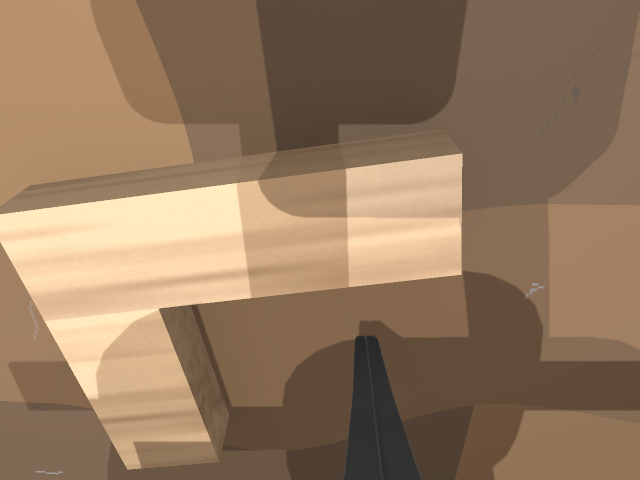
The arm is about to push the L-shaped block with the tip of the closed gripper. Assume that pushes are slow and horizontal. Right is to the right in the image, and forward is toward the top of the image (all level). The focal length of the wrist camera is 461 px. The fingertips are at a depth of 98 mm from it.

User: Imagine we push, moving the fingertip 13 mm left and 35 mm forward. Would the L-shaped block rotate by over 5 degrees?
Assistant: Yes.
